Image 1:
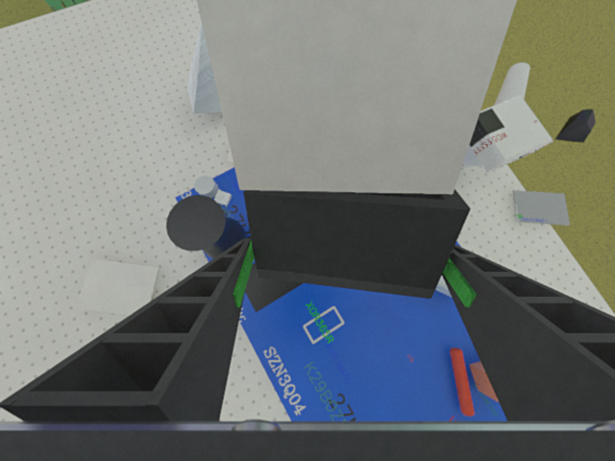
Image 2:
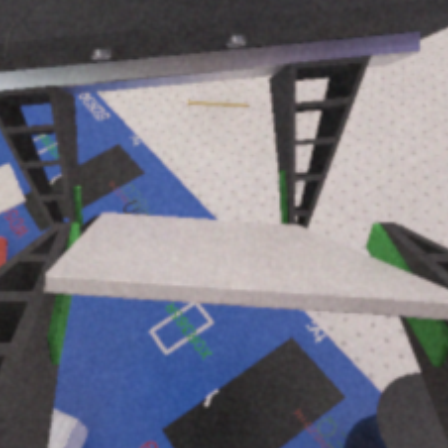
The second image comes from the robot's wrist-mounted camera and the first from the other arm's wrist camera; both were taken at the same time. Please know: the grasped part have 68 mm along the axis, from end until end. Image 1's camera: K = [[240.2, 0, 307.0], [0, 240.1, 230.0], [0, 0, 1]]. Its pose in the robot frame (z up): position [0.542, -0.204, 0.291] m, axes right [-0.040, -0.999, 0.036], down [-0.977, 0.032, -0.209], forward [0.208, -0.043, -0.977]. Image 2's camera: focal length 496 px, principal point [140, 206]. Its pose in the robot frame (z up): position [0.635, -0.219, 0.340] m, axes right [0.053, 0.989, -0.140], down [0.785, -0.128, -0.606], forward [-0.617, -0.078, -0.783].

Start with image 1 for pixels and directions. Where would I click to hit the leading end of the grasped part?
[339, 190]
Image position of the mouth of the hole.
[350, 190]
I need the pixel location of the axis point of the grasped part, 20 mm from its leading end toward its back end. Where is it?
[342, 92]
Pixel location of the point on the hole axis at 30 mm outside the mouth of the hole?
[363, 62]
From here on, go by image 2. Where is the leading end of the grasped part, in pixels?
[200, 223]
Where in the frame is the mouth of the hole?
[184, 265]
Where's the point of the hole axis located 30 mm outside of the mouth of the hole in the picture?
[187, 297]
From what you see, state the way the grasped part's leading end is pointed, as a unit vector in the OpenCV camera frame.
[0.02, -0.09, 1.00]
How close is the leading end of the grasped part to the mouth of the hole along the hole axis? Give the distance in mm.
5.4 mm
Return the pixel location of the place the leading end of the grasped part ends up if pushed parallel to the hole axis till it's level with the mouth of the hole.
[198, 220]
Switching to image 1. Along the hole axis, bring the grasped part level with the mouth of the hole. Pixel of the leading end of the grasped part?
[338, 210]
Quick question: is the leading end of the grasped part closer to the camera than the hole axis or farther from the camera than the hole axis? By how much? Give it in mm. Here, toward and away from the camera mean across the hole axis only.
12.2 mm closer
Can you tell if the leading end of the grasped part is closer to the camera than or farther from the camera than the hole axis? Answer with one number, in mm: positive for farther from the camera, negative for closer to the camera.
-12.2
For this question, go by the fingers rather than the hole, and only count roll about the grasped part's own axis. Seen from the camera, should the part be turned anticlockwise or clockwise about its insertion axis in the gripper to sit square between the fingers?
Anticlockwise
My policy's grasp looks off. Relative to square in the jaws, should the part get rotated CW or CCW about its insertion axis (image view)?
CCW
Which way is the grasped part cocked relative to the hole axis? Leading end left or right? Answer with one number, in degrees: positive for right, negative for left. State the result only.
2
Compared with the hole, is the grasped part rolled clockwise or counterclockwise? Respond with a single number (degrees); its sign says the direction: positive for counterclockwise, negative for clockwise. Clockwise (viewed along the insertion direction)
1
